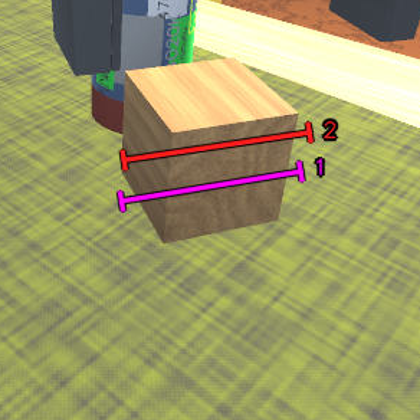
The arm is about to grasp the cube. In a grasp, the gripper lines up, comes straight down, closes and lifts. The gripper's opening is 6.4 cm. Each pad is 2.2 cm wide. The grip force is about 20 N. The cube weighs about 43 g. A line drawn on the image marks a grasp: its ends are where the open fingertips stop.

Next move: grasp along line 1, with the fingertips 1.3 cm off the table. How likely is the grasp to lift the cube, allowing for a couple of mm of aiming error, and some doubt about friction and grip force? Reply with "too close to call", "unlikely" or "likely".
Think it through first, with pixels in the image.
Open fingertips: (121, 201) and (300, 171)
Way in: clear.
The fingers overlap it by 2.9 cm from their tips.
Width at the pads: 4.1 cm
Once gripped, the pads press on it head-on.
Weight: about 43 g
Center of mass: (201, 145), 1.5 cm horizontally from the middle of where it's gripped
The pads can hold that.
Answer: likely
